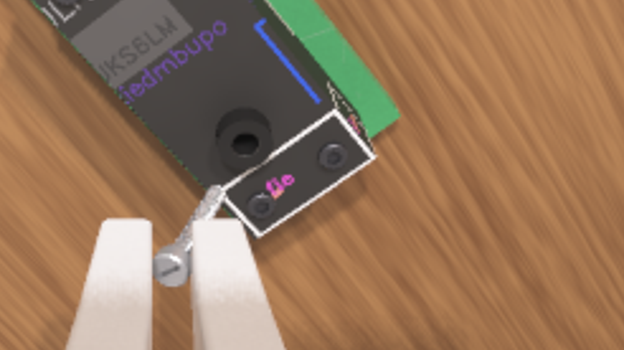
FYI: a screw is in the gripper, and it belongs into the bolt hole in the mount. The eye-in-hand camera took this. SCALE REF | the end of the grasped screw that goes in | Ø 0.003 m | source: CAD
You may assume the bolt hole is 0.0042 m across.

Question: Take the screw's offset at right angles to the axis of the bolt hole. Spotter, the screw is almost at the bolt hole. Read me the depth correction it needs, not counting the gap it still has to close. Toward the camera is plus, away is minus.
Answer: +5.2 mm
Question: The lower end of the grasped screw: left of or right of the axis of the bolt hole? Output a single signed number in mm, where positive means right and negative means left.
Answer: -5.4
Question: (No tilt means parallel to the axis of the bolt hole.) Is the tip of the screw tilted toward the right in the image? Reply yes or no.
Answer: yes
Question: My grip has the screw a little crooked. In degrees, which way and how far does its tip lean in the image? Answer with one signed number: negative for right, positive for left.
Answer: -20.6°
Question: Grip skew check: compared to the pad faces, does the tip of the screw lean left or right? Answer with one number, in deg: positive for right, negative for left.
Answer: 20.8
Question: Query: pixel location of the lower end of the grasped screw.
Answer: [217, 192]
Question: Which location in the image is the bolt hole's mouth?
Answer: [245, 145]
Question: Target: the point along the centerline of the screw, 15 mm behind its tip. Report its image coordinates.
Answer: [186, 242]
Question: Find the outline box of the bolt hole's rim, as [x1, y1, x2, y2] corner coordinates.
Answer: [232, 133, 258, 156]
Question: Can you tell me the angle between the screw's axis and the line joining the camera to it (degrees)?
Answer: 35.2
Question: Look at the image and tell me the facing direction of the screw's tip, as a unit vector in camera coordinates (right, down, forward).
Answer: [0.35, -0.34, 0.87]
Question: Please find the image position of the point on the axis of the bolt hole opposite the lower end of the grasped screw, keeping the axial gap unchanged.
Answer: [248, 159]
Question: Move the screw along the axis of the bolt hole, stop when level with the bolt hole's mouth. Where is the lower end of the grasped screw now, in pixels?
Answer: [216, 177]
